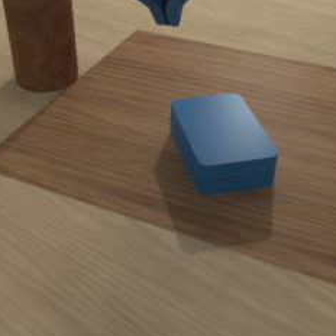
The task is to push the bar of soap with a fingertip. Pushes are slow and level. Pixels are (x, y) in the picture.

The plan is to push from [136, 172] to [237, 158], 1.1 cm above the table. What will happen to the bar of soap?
It slides, and turns counterclockwise by about 40° (seen from above).
